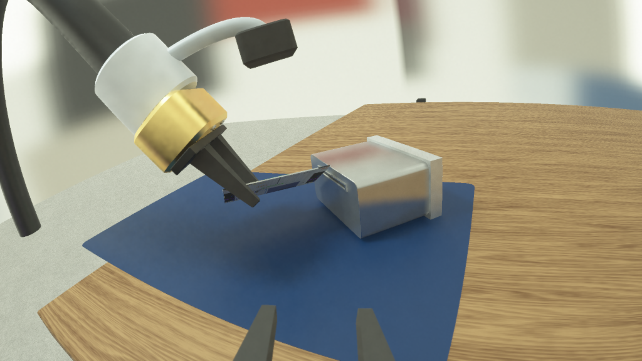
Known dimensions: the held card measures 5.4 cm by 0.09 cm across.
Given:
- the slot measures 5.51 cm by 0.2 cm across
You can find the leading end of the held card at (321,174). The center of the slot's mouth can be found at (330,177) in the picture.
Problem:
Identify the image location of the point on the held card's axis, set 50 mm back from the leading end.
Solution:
(266,187)

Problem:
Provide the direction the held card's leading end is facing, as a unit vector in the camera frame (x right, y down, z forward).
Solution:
[0.92, -0.22, 0.31]

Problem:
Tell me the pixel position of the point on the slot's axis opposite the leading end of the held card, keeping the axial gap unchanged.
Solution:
(327,178)

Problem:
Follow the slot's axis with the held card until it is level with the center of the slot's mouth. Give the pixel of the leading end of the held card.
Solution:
(324,173)

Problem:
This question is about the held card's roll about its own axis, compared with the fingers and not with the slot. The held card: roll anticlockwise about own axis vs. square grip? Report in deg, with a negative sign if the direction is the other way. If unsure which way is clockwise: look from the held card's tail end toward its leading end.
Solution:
29

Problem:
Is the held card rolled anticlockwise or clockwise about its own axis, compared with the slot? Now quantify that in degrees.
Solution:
anticlockwise, 32°

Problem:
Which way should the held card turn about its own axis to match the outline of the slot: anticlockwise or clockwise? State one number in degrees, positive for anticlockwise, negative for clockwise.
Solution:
-32

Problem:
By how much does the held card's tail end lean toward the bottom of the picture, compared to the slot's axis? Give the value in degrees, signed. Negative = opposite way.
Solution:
-1

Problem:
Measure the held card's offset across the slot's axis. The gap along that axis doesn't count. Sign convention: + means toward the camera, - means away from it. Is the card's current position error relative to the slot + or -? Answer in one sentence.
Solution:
The error is -.

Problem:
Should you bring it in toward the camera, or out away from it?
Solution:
In toward the camera
